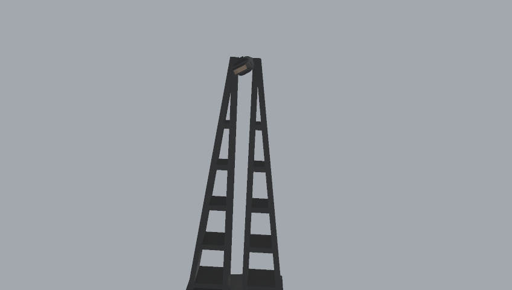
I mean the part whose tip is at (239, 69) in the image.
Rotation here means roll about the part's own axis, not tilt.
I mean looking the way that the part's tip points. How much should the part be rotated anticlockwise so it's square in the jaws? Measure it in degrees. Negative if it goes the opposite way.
29.3
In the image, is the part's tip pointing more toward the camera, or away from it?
Toward
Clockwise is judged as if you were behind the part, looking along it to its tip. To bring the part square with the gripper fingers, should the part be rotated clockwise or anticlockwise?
Anticlockwise
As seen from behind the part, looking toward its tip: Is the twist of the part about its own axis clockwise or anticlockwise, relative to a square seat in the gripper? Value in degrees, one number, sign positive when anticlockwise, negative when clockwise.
-29.3
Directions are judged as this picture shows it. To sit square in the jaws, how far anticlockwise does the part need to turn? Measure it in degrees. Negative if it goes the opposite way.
-29.3
